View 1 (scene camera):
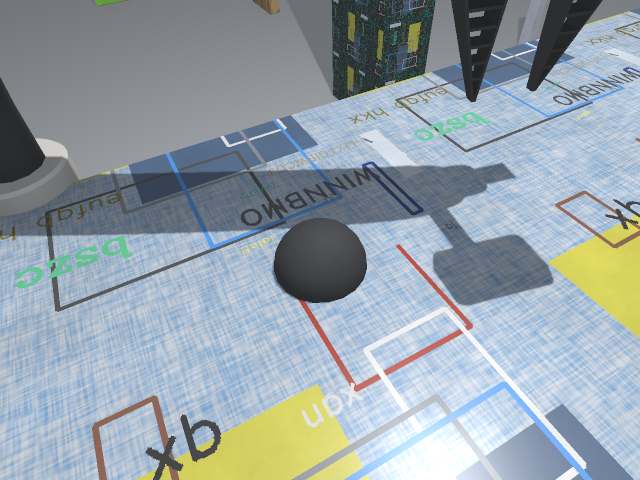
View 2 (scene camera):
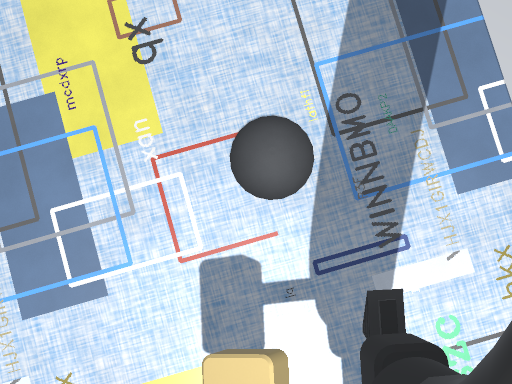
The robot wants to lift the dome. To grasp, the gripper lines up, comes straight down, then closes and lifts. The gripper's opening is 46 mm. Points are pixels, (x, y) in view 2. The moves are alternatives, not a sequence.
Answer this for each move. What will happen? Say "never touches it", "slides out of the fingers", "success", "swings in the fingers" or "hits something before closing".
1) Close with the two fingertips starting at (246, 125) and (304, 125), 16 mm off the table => hits something before closing
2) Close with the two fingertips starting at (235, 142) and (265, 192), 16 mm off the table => hits something before closing
